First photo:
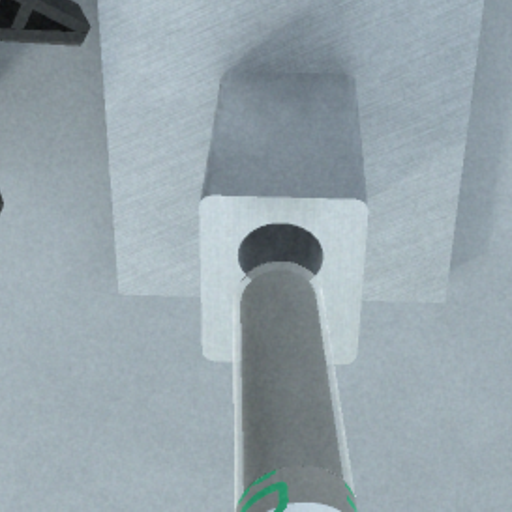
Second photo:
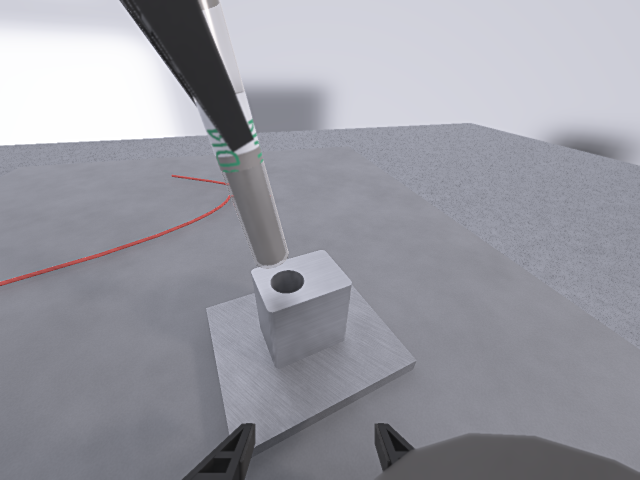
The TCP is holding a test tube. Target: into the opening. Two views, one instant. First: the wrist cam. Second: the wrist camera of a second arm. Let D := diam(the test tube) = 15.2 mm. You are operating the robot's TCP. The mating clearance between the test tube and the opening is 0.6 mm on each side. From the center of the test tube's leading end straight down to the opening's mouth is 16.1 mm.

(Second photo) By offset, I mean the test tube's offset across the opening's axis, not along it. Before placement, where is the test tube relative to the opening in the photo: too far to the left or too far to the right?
It's too far to the left.
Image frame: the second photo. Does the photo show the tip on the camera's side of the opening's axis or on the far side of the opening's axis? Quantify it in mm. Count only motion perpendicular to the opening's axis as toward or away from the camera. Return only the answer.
1.9 mm to the camera's side
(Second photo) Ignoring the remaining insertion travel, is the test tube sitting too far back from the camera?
No.
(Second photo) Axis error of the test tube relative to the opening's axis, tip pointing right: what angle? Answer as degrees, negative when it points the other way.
10
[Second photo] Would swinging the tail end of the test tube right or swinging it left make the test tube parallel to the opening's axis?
Right
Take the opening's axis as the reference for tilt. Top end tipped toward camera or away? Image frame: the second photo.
away
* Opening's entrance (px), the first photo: (280, 256)
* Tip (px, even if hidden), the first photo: (277, 296)
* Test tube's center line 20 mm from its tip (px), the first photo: (285, 382)
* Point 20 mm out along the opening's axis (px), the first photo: (277, 341)
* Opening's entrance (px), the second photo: (287, 281)
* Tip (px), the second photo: (272, 258)
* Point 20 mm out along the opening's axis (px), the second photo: (285, 247)
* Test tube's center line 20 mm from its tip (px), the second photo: (259, 219)
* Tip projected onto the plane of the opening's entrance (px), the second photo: (274, 285)
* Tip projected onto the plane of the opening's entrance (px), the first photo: (280, 230)
